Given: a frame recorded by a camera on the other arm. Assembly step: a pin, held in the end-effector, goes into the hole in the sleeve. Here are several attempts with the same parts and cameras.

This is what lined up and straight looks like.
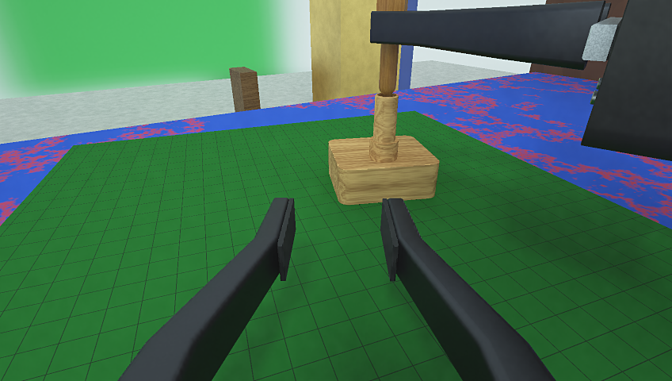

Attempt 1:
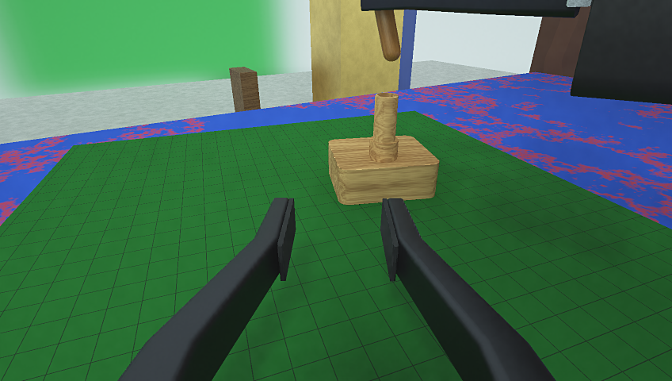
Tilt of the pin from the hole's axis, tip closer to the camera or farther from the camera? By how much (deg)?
Closer, 8 degrees
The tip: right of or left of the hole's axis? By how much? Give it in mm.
Right, 2.5 mm
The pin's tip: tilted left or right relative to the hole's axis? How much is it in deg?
Right, 15 degrees
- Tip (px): [393, 61]
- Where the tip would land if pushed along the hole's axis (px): [391, 95]
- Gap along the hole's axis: 18.3 mm

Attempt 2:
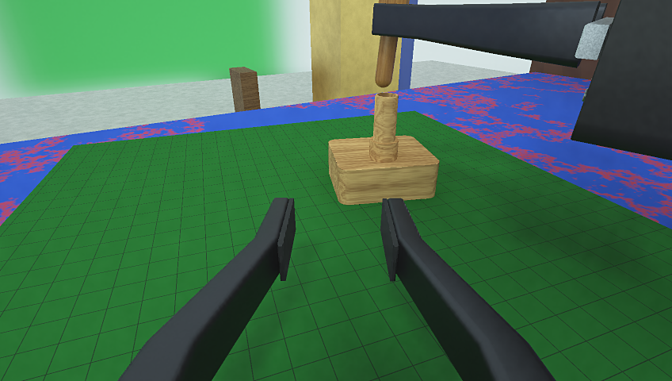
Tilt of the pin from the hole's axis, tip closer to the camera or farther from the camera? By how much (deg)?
Closer, 4 degrees
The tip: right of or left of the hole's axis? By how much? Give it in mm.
Left, 2.8 mm
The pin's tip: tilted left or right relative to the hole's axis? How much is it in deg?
Left, 5 degrees
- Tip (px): [382, 87]
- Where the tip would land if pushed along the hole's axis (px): [381, 94]
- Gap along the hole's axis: 3.7 mm

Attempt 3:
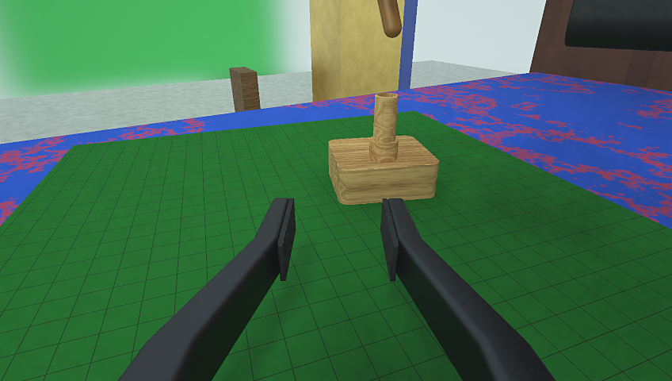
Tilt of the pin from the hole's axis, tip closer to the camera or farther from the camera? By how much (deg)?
Closer, 11 degrees
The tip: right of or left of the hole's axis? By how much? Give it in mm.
Right, 2.2 mm
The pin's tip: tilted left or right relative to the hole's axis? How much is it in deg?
Right, 16 degrees
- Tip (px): [394, 37]
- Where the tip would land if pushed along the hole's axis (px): [390, 95]
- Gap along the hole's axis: 30.0 mm

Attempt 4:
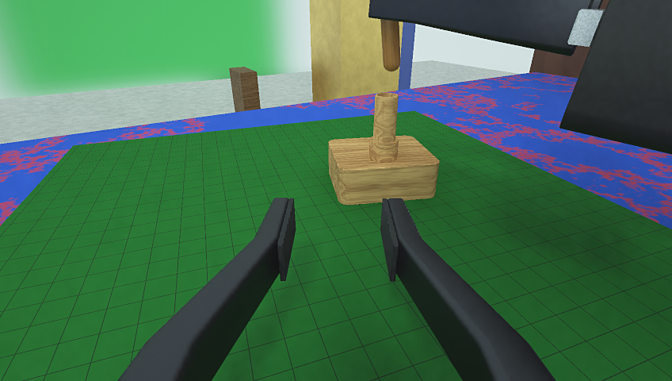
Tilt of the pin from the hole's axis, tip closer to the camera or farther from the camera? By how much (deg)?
Closer, 1 degree
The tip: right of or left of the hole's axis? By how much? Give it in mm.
Right, 2.2 mm
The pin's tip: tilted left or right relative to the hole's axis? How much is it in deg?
Right, 7 degrees
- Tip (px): [392, 71]
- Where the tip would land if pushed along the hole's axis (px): [390, 93]
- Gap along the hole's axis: 12.2 mm

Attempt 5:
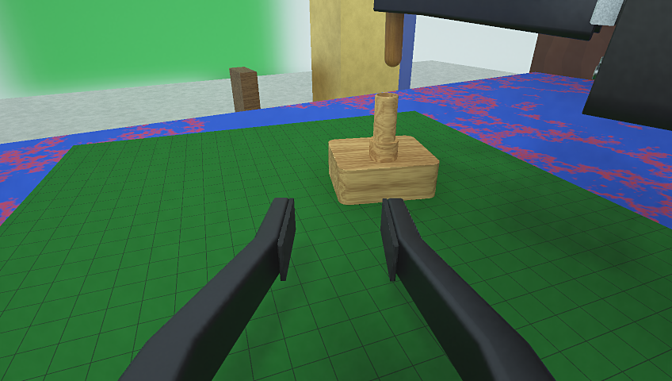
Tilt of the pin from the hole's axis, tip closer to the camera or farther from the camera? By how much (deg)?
Farther, 2 degrees
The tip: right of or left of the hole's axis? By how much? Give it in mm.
Right, 2.3 mm
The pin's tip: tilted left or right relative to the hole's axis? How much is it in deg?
Right, 1 degree
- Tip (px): [392, 66]
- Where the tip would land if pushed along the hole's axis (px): [390, 93]
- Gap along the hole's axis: 14.6 mm

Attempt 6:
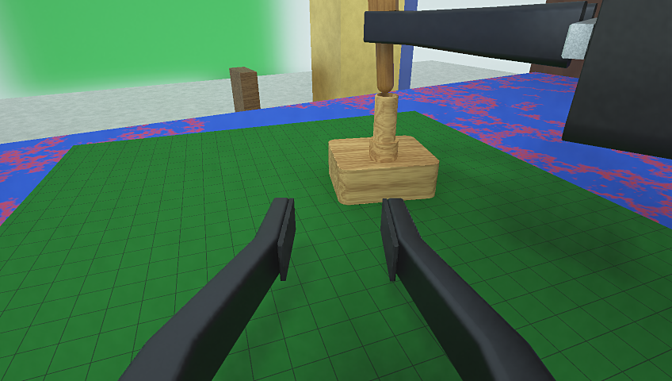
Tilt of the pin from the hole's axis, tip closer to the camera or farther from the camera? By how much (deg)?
Closer, 3 degrees
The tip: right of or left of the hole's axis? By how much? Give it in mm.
Left, 0.8 mm
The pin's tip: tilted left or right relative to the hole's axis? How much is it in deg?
Right, 5 degrees
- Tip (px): [385, 92]
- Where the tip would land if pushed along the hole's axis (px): [385, 94]
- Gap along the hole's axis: 0.6 mm
